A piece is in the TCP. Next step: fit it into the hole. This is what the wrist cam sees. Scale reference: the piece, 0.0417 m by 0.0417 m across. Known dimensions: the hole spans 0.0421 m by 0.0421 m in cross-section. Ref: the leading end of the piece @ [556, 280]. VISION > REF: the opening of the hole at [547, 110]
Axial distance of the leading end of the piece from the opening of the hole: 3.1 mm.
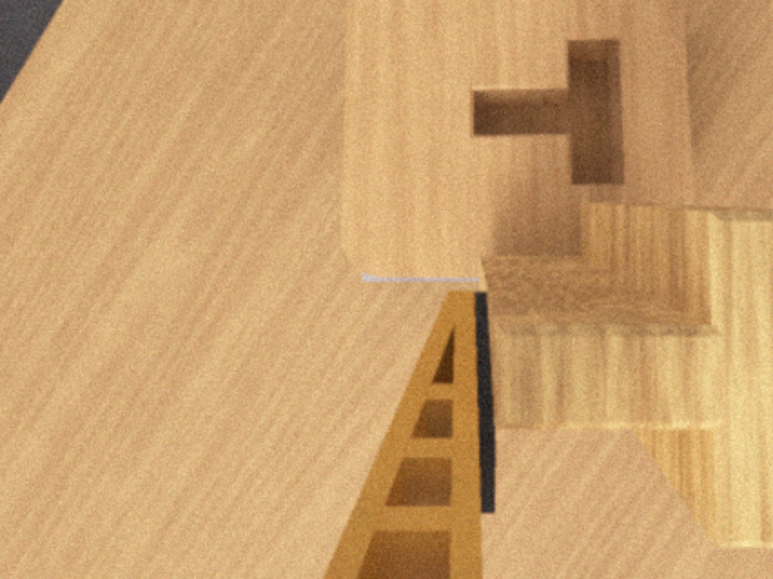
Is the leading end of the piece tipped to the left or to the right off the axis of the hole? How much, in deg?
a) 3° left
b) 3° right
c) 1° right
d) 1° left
a

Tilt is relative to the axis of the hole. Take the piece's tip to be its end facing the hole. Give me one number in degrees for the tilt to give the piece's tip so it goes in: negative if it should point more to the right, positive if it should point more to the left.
-3°

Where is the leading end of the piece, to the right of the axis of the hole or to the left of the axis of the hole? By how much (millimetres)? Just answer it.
Right, 1 mm

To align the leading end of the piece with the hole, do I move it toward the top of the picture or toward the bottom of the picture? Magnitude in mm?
Up, 47 mm

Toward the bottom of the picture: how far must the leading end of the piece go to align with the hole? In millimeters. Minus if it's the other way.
-47

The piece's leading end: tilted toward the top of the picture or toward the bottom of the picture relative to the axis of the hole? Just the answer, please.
Up

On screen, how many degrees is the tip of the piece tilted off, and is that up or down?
6°, up

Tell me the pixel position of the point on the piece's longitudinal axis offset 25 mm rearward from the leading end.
[570, 292]

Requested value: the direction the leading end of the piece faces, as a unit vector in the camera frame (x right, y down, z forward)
[0.00, 0.07, 1.00]

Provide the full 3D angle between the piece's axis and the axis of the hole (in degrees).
6°
